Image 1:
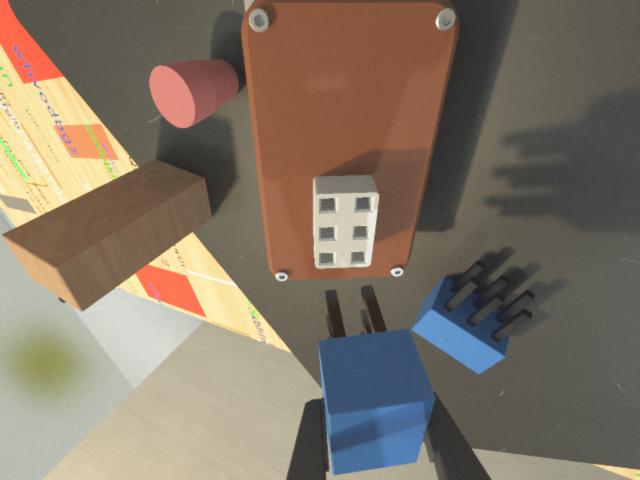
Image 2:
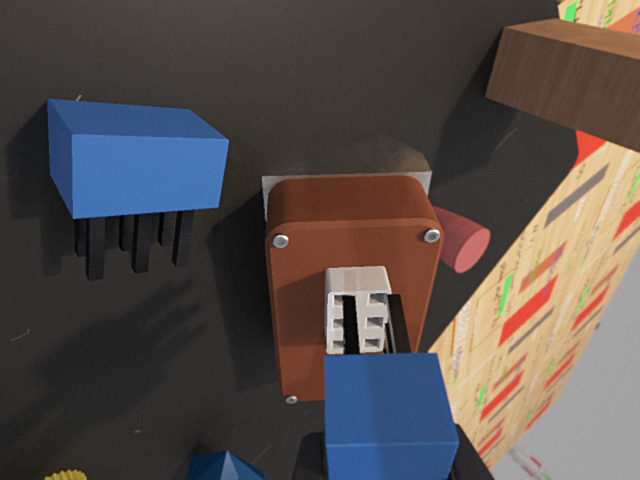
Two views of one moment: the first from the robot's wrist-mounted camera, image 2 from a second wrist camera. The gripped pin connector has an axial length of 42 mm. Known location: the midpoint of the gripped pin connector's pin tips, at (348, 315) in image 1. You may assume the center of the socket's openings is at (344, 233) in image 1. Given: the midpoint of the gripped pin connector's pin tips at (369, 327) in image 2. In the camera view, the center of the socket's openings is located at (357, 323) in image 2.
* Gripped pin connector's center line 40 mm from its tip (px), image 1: (376, 432)
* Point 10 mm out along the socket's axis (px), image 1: (348, 251)
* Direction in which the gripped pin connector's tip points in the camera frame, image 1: [-0.12, -0.61, 0.78]
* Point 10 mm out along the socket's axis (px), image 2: (361, 347)
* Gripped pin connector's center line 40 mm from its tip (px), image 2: (385, 473)
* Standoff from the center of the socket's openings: 19 mm
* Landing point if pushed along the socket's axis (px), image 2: (360, 280)
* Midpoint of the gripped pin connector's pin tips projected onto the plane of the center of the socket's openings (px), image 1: (342, 276)
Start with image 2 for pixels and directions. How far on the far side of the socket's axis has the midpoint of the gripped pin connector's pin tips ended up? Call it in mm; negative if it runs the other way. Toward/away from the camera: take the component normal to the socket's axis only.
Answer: -21
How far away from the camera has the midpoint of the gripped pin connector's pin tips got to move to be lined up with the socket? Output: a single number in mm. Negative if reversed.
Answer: 21
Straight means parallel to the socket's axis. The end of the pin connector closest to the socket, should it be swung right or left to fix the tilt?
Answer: It should be swung left.
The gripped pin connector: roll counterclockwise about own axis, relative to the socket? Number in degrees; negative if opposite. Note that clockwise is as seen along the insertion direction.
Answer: 3
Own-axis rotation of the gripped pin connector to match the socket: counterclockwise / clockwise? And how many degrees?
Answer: Clockwise, 3°
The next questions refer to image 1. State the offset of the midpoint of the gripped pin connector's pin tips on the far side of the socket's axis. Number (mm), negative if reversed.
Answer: 21
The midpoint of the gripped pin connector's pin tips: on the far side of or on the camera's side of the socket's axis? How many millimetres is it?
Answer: Far side, 21 mm
